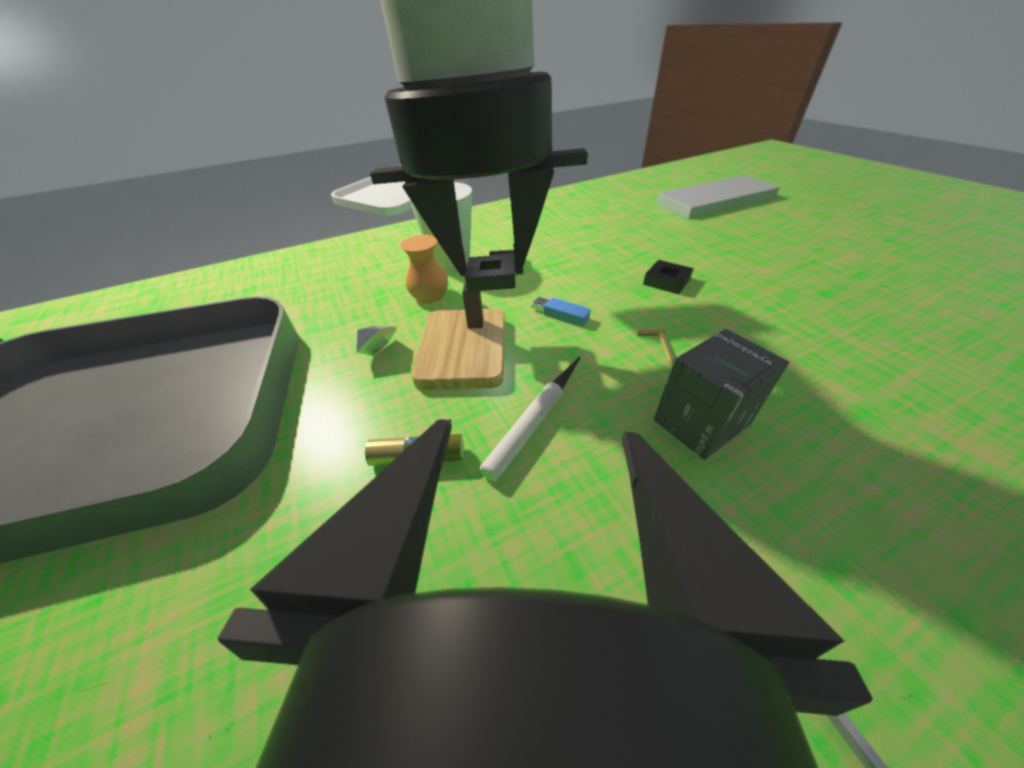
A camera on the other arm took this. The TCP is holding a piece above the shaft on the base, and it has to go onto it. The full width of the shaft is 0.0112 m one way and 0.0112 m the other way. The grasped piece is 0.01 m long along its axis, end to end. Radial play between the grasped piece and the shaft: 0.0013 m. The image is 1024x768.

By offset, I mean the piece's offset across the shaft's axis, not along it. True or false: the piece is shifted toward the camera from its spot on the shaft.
True

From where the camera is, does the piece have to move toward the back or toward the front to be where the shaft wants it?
back

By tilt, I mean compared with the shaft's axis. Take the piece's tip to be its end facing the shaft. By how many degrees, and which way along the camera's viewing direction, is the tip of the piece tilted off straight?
3° toward the camera

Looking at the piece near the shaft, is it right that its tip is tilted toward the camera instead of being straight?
Yes

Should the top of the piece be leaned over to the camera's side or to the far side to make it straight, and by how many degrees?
To the camera's side, 3 degrees.

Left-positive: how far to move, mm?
14.8 mm

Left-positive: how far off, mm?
-14.8 mm

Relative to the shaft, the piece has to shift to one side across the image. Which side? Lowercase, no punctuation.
left
